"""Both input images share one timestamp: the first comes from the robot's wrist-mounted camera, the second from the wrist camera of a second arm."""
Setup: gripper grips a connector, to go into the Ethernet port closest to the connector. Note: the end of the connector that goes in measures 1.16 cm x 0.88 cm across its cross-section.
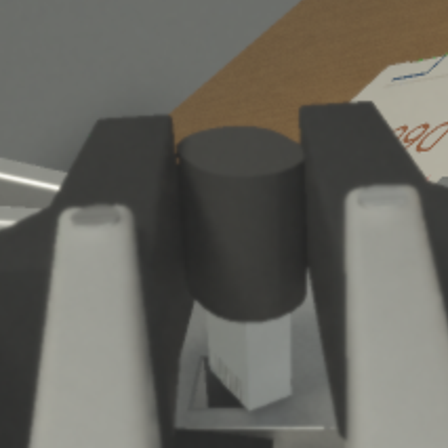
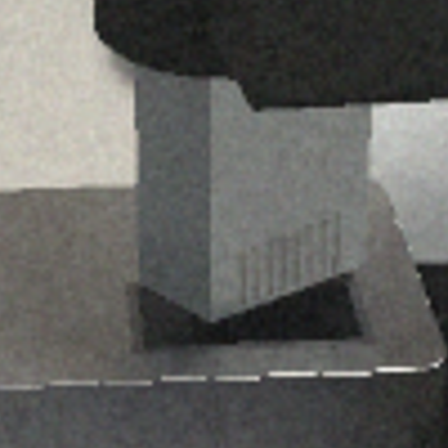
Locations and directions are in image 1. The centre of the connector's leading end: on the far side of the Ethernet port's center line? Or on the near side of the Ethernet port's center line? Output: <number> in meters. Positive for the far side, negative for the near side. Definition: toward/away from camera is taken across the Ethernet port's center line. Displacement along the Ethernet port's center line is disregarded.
-0.0012
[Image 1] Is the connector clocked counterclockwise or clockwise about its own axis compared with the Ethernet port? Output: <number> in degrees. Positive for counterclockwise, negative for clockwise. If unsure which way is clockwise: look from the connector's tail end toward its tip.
34
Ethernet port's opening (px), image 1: (223, 382)
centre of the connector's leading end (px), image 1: (249, 383)
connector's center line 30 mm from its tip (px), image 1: (241, 189)
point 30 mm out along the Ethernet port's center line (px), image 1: (207, 190)
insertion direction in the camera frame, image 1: [0.04, 0.91, 0.41]
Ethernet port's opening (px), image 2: (247, 312)
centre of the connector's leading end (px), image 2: (252, 276)
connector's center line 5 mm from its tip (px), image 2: (253, 197)
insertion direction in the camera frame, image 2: [0.03, 0.83, 0.55]
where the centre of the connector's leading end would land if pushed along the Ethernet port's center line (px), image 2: (251, 280)
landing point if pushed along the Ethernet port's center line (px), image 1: (249, 384)
